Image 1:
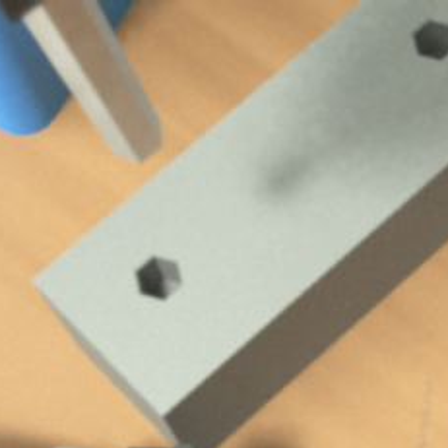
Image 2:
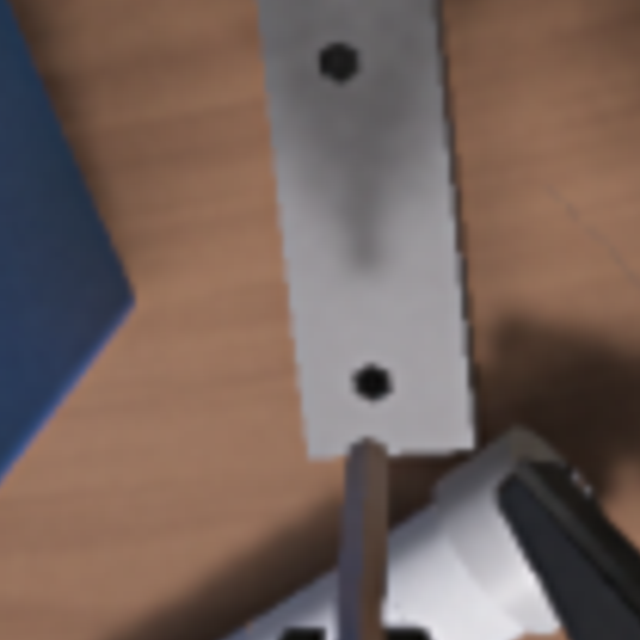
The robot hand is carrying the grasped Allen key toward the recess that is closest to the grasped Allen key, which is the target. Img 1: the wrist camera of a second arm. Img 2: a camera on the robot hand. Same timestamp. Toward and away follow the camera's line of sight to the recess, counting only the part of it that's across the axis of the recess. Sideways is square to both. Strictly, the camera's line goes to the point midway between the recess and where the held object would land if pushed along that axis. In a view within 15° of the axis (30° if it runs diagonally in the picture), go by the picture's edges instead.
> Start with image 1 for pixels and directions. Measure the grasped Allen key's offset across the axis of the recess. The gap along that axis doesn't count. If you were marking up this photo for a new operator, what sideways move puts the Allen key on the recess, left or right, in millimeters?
Left, 3.5 mm
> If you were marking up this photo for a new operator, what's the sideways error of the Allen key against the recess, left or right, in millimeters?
Right, 3.5 mm
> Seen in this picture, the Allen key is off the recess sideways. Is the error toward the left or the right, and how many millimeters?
Toward the right, 3.5 mm
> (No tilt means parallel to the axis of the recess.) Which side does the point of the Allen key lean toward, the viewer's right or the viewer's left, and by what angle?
The viewer's right, 5°
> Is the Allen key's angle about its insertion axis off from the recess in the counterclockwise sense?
No.
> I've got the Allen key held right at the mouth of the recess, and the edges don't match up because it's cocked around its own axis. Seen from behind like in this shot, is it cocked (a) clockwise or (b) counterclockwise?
a
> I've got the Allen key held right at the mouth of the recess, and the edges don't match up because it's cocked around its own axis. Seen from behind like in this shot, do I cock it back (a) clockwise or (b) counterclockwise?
b
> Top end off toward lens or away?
toward
